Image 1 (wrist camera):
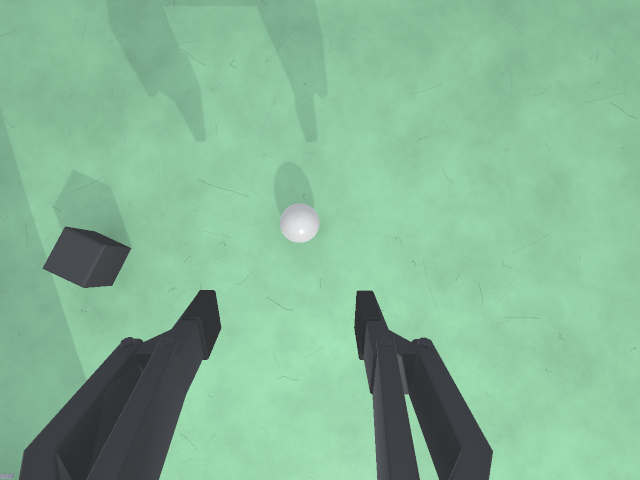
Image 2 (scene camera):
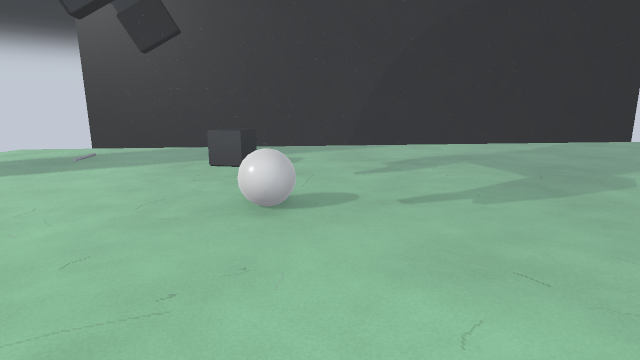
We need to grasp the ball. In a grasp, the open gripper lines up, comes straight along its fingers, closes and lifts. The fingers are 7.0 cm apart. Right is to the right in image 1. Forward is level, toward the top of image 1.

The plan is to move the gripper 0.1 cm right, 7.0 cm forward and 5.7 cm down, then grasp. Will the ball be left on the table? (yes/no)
yes

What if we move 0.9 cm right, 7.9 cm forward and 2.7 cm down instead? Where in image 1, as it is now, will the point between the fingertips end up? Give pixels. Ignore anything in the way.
[307, 175]

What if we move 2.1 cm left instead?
[245, 309]

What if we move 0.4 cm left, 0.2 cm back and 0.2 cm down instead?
[278, 314]

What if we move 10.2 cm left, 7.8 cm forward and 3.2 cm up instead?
[44, 135]

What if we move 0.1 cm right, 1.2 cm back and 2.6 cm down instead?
[292, 325]

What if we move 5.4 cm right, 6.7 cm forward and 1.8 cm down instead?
[383, 191]

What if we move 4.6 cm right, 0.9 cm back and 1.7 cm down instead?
[372, 322]

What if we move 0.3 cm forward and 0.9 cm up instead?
[285, 305]
